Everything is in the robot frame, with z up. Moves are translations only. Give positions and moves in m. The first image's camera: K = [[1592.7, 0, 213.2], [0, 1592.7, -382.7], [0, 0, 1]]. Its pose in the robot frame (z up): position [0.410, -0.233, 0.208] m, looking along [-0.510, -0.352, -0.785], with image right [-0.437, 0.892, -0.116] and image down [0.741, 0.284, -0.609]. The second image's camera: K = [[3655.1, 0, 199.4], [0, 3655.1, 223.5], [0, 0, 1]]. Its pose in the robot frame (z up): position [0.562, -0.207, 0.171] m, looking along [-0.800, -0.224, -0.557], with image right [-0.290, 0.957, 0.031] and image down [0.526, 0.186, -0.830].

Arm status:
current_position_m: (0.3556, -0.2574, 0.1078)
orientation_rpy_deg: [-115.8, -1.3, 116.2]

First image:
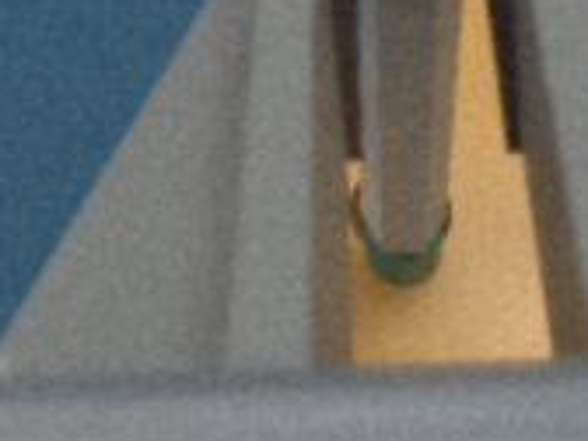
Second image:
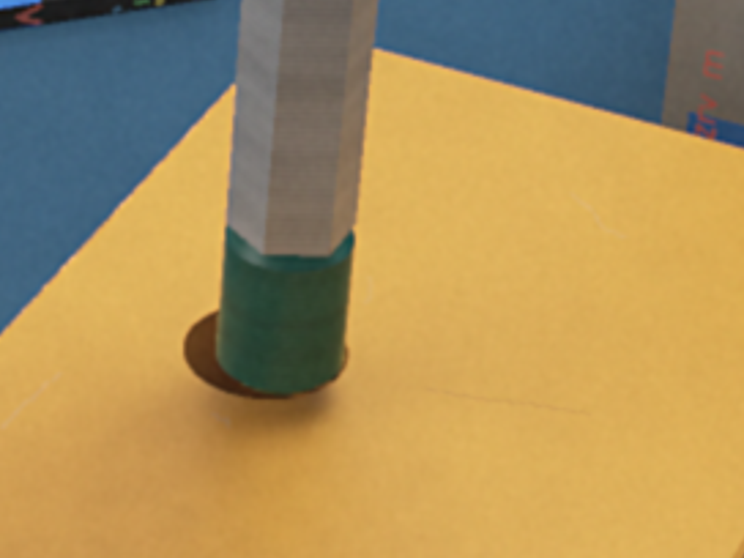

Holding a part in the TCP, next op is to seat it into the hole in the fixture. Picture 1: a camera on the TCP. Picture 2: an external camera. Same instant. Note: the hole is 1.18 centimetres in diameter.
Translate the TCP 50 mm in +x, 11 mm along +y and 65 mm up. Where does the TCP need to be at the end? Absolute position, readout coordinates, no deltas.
(0.4056, -0.2464, 0.1728)
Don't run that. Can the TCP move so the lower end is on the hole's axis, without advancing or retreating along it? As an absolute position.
(0.3512, -0.2595, 0.1078)
